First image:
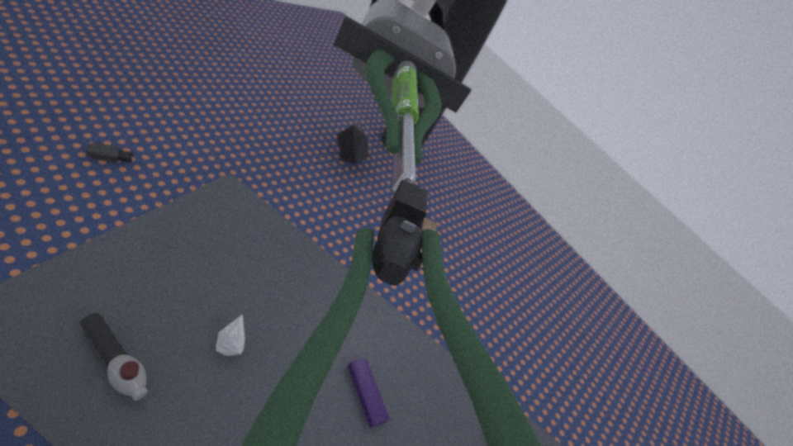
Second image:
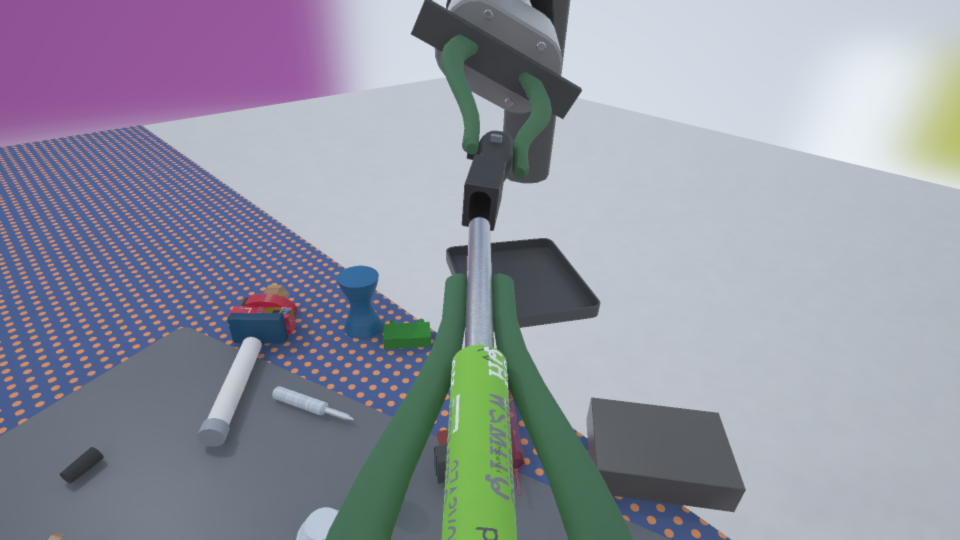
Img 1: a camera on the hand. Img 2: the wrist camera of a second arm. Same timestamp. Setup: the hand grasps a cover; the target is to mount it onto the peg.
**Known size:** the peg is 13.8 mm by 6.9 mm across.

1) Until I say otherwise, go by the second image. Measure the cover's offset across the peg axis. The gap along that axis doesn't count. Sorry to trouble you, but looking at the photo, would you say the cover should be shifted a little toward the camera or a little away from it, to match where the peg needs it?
away

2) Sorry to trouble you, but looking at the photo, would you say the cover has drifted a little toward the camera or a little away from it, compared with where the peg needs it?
toward

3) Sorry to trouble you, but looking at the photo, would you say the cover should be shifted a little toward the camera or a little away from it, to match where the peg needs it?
away

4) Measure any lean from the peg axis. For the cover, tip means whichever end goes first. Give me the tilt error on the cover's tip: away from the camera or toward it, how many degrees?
Away from the camera, 7°

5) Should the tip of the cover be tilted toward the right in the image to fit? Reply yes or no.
yes

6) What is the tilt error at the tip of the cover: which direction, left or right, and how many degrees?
Left, 10°

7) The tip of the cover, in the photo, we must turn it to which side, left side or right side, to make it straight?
right
